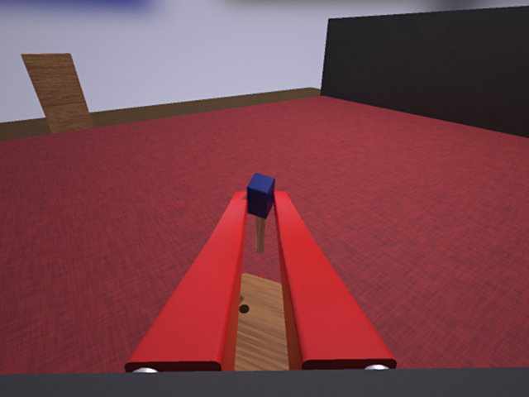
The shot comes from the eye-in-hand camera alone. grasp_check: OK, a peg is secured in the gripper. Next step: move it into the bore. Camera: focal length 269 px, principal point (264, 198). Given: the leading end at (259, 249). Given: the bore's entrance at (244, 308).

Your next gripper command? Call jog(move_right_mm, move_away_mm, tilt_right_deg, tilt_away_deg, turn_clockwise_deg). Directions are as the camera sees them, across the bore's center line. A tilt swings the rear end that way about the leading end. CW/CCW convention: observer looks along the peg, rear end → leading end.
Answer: jog(-12.1, -23.9, 0, 21, 0)
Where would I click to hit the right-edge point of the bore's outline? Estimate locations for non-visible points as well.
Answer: (249, 308)
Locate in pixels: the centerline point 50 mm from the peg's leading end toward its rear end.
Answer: (260, 209)
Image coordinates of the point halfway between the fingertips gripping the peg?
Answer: (260, 196)
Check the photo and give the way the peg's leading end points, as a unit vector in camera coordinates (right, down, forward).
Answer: [-0.02, 0.61, 0.79]
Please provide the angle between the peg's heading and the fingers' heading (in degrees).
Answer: 60°
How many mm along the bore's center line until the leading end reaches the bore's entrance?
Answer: 33 mm
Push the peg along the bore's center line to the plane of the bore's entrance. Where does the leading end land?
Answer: (259, 281)
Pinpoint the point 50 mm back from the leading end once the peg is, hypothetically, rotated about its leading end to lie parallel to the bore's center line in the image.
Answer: (259, 188)
